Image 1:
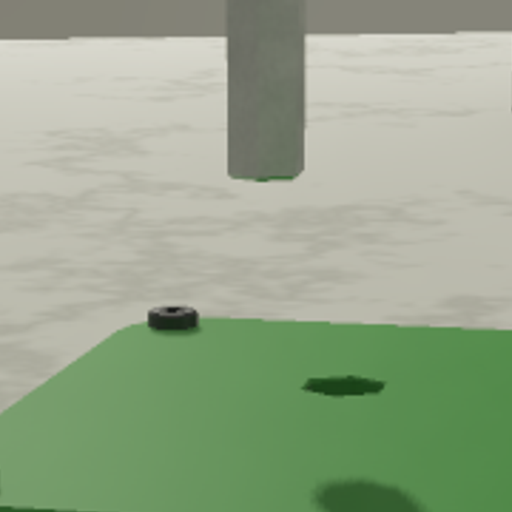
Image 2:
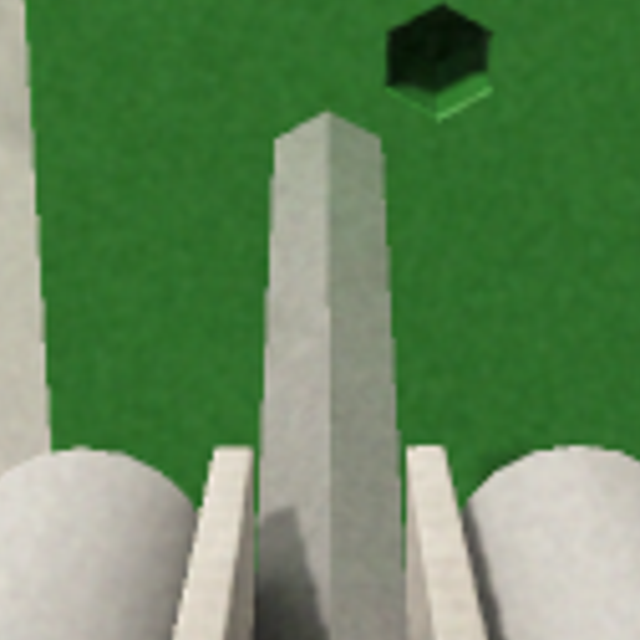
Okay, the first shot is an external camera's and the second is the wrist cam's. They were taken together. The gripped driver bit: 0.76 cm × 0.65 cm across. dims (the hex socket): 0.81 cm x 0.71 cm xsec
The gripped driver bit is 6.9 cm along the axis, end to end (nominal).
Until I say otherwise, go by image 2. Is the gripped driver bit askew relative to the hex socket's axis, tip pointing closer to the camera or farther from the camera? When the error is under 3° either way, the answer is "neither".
neither
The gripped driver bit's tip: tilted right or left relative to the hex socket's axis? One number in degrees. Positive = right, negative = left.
0
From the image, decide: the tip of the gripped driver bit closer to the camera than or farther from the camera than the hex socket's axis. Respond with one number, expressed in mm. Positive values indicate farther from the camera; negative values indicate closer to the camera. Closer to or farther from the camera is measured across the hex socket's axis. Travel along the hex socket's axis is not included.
-2
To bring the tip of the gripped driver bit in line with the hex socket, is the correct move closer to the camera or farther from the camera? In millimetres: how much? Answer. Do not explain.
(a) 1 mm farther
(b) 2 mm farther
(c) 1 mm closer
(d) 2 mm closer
b
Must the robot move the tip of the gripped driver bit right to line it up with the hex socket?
yes
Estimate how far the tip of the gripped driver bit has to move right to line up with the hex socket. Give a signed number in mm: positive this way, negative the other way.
8
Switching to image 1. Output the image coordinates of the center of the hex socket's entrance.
(343, 386)
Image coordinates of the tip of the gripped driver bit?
(266, 176)
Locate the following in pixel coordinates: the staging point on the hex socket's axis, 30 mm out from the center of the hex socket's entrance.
(349, 57)
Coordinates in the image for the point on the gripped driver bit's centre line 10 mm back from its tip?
(266, 65)
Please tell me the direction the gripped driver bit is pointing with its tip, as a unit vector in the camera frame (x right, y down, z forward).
[0.01, 0.93, 0.36]
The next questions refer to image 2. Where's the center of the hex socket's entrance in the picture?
(439, 62)
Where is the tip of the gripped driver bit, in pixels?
(328, 164)
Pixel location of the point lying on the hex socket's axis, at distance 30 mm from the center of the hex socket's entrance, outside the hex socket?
(463, 264)
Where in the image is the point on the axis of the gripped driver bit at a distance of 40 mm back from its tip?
(330, 537)
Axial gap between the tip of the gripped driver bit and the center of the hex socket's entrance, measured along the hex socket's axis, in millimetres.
19 mm
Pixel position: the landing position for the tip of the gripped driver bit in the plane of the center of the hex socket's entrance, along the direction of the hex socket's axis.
(327, 45)
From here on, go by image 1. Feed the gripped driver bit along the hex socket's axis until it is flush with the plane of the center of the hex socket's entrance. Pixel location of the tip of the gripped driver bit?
(265, 379)
